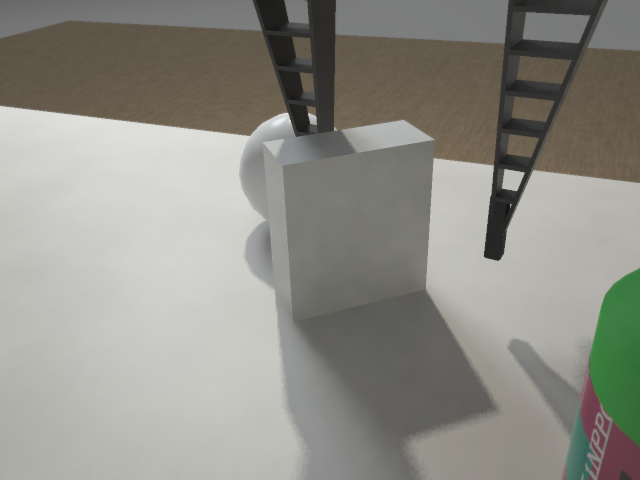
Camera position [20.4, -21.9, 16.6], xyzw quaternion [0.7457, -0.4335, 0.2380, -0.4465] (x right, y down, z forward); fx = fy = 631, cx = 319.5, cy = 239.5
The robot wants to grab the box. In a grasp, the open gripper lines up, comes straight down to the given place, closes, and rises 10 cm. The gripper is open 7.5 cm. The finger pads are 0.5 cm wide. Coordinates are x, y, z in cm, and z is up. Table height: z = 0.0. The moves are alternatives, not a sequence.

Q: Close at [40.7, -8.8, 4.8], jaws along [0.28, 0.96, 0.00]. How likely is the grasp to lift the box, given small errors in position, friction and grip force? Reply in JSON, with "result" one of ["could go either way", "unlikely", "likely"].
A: {"result": "likely"}

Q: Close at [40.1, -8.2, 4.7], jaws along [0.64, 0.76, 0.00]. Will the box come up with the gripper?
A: Yes.

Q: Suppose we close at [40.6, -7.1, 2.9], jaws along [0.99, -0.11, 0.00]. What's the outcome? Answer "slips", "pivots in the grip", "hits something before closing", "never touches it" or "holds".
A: slips

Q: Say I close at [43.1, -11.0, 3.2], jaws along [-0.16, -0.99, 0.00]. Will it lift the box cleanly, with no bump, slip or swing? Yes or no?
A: Yes

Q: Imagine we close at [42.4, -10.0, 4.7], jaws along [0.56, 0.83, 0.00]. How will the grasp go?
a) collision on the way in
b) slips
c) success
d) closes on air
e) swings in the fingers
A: c

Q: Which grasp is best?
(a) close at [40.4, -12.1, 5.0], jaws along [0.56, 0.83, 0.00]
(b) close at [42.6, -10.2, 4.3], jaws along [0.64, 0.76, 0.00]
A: (b)

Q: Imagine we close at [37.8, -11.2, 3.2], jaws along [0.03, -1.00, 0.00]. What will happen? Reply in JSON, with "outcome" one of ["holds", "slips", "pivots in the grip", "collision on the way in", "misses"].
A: {"outcome": "misses"}

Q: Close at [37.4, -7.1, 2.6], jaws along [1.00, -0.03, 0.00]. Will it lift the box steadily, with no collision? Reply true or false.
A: false

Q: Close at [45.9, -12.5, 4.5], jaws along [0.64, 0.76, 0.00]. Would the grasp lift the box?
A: No
